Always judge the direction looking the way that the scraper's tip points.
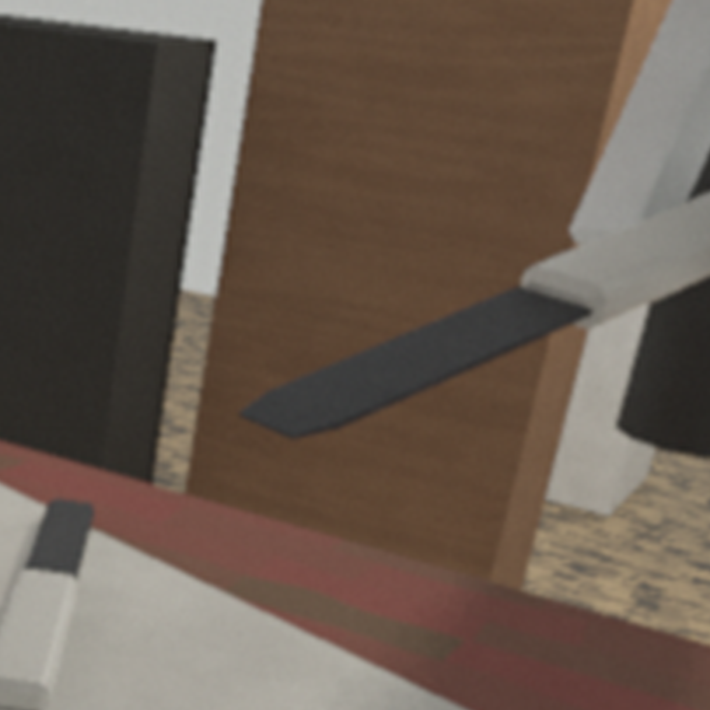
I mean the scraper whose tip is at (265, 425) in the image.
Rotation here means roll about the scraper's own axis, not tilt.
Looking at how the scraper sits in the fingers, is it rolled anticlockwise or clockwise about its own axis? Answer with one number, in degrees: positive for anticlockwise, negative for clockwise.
9.2
